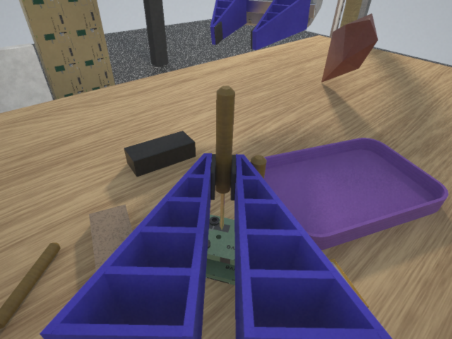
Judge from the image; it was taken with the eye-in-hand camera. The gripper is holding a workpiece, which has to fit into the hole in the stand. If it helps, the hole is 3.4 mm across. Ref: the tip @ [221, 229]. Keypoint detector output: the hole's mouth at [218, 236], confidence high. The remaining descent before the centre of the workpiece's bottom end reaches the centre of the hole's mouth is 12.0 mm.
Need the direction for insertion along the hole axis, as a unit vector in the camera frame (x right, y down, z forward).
[-0.04, 0.78, 0.62]

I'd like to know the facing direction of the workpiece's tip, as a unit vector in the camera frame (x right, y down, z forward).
[-0.04, 0.78, 0.62]

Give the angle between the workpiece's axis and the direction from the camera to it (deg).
40°

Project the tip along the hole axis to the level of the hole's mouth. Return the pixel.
[221, 243]

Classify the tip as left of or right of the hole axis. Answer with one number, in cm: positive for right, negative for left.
+0.17

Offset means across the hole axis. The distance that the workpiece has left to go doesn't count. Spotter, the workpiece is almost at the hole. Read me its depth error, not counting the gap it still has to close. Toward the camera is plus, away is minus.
+4.7 mm

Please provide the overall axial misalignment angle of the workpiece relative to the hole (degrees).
0°
